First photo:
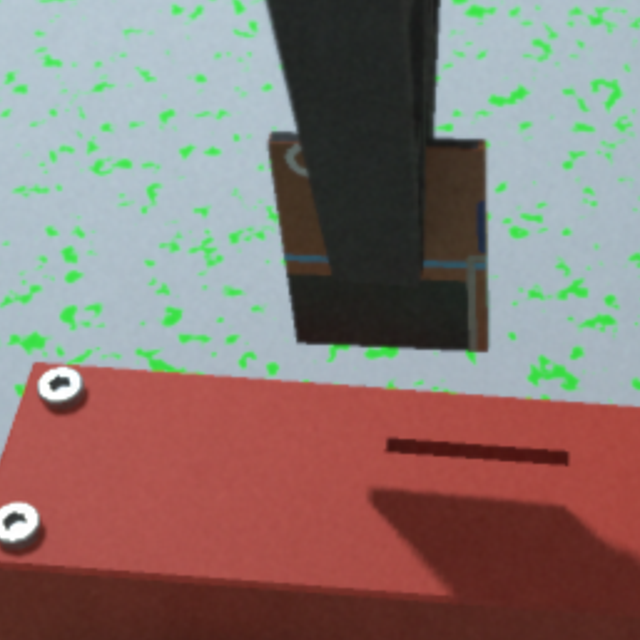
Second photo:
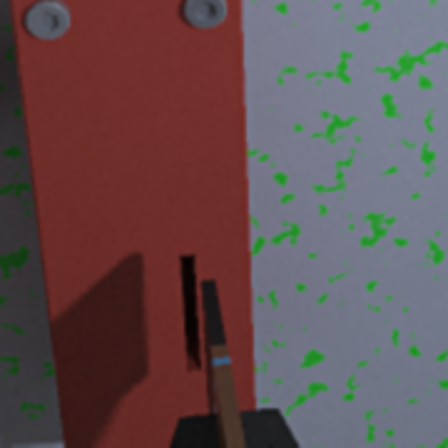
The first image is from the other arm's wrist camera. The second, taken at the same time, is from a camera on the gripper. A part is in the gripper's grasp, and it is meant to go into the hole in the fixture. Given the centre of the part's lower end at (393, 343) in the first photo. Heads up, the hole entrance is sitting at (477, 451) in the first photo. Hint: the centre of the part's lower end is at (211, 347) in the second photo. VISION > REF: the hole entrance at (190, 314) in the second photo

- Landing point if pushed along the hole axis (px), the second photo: (204, 258)
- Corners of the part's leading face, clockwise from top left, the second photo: (200, 279), (215, 277), (222, 411), (208, 414)
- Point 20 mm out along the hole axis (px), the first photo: (480, 354)
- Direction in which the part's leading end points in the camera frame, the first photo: [0.01, 0.68, 0.74]
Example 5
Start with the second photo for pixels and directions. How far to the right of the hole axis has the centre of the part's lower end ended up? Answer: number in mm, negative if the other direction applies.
2.8
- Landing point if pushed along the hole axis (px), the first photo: (396, 429)
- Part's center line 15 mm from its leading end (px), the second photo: (225, 436)
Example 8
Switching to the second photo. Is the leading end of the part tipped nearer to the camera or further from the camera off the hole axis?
Further
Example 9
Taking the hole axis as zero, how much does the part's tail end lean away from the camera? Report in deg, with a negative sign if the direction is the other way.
-2
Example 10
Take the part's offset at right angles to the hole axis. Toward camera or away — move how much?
11.1 mm away from the camera.
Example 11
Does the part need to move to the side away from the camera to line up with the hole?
Yes
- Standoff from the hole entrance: 17.7 mm
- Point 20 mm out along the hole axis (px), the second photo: (197, 420)
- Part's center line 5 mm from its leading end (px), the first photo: (390, 314)
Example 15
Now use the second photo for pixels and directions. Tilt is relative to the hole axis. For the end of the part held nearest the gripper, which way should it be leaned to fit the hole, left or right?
left
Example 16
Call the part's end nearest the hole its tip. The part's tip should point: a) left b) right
b
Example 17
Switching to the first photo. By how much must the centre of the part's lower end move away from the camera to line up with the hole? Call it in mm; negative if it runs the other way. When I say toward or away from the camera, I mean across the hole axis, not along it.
-3.8
